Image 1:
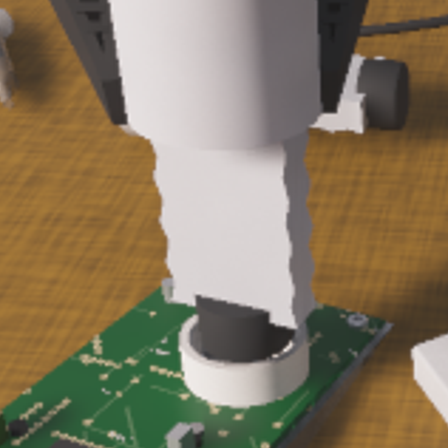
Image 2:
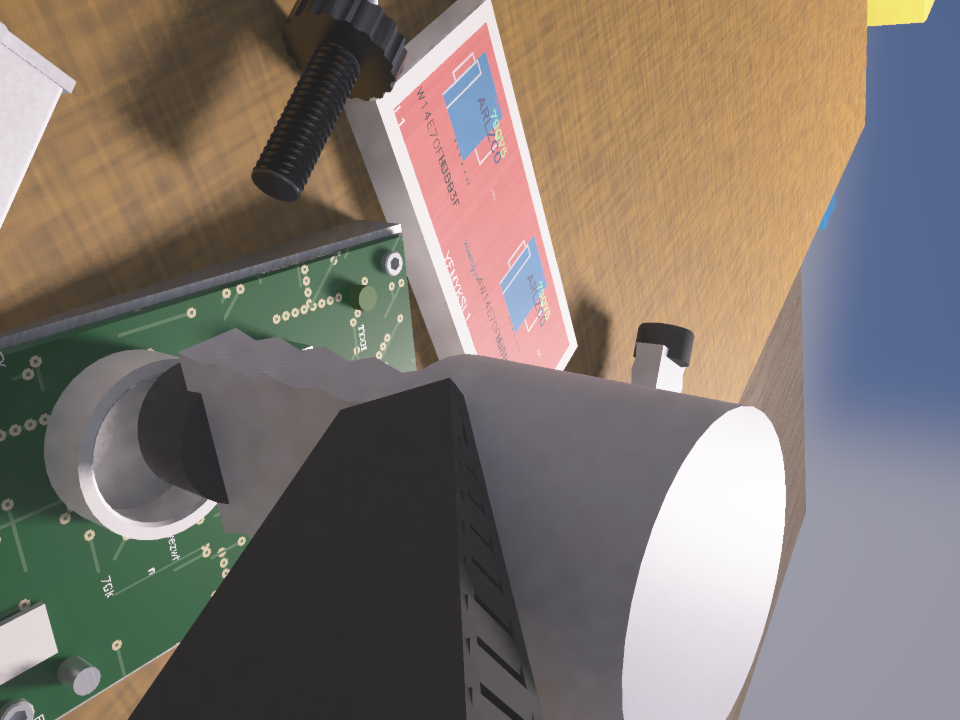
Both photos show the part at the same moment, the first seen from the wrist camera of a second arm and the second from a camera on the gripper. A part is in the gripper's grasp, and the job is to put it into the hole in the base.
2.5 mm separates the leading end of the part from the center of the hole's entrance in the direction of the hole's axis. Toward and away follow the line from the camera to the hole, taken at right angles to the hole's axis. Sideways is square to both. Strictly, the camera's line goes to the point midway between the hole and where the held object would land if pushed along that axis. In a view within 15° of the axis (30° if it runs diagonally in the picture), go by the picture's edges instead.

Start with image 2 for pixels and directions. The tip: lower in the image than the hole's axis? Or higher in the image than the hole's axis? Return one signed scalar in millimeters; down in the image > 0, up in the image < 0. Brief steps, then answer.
Tip at (194, 420), hole at (167, 449)
Gap along the axis ≈ 2.5 mm
Pushed straight in, it lands at (185, 417)
Its miss has a component of 36.6 px up in the image
Scale that way ≈ 6.27 px/mm
Offset = 36.6 / 6.27 = 5.8 mm
Answer: -5.8
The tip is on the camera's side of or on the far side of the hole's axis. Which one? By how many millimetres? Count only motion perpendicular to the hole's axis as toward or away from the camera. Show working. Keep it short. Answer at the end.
Image 2: tip at (194, 420), hole at (167, 449)
Image 1: tip at (247, 337), hole at (243, 333)
Let g be the gap along the axis, d the offset away from image 2's camera, and s the offset downward in image 2
s ≈ -5.8 mm
In image 2 it looks 2.1 mm out along the axis: 0.59 g + 0.81 d + 0.03 s = 2.1
In image 1 it looks -1.1 mm out along the axis: 0.84 g - 0.16 d + 0.52 s = -1.1
Solving: g = 2.5 mm, d = 1.0 mm
Answer: Far side, 1.0 mm
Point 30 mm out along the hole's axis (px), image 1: (232, 218)
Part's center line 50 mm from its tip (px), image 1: (227, 131)
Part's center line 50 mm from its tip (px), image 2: (425, 495)
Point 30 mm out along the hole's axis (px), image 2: (288, 494)
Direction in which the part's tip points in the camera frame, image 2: [-0.78, -0.15, 0.60]
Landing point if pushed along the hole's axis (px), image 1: (248, 346)
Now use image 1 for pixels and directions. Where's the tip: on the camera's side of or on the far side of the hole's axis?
Camera's side
